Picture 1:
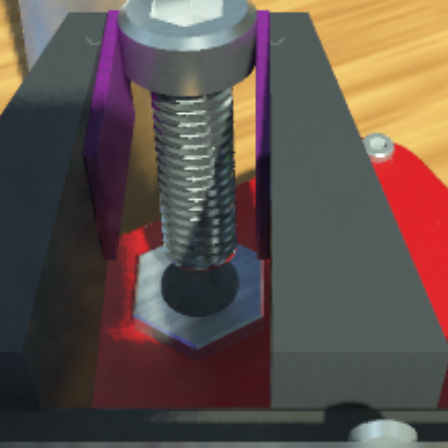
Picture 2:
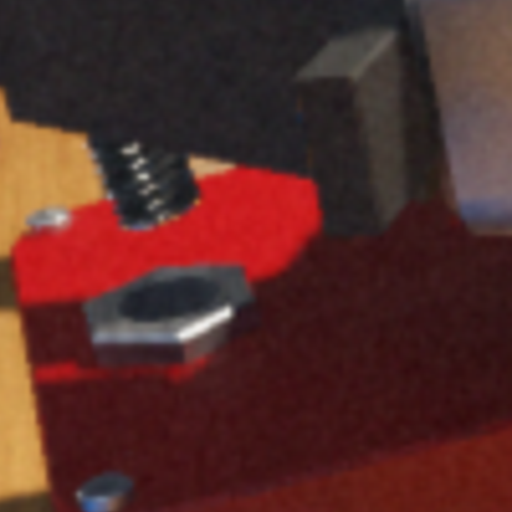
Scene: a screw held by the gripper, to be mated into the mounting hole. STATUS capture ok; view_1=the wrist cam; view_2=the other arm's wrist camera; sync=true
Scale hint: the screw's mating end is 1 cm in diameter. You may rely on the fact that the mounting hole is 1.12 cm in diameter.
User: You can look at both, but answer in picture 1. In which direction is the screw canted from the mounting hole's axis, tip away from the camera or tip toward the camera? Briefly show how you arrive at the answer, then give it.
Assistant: If it were straight, the screw would be seen about 37° from end-on
It's seen about 47° from end-on
Its rear end leans 47 - 37 = 10° away from the camera, so its tip points toward the camera
=> Toward
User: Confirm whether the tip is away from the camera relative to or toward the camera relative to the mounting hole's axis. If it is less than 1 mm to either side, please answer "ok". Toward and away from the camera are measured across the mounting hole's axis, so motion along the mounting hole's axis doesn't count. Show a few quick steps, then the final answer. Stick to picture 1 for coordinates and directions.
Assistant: Picture 1: tip at [200, 246], mounting hole at [199, 283]
Picture 2: tip at [162, 211], mounting hole at [168, 299]
Let g be the gap along the axis, d the offset away from picture 1's camera, and s the offset to the right in picture 1
s ≈ 0.5 mm
In picture 1 it looks 4.7 mm out along the axis: 0.57 g + 0.82 d = 4.7
In picture 2 it looks 9.3 mm out along the axis: 0.92 g + 0.15 d + 0.36 s = 9.3
Solving: g = 10.1 mm, d = -1.3 mm
=> Toward
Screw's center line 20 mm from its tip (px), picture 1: [193, 124]
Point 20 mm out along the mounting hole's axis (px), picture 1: [192, 191]
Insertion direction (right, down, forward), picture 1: [0.00, 0.70, 0.71]
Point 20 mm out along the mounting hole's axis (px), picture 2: [129, 131]
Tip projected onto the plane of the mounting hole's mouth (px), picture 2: [181, 296]
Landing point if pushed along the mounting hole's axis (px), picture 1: [203, 291]
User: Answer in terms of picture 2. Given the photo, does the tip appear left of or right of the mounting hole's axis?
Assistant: Right
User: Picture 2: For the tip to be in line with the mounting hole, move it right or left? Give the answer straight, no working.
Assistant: Left
